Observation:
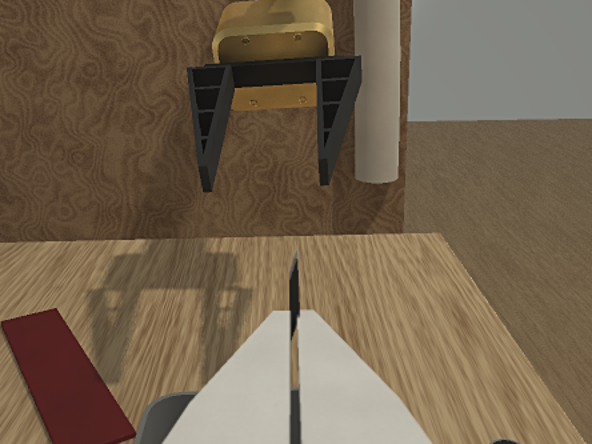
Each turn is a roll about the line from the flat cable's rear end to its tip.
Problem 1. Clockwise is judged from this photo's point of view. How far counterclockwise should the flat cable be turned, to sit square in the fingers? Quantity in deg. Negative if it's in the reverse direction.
19
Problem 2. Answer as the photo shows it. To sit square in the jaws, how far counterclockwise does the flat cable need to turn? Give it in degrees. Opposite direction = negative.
19
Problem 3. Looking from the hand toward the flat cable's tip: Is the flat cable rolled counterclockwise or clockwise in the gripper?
clockwise
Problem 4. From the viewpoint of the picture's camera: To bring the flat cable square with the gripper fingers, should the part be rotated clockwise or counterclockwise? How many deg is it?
19 degrees counterclockwise
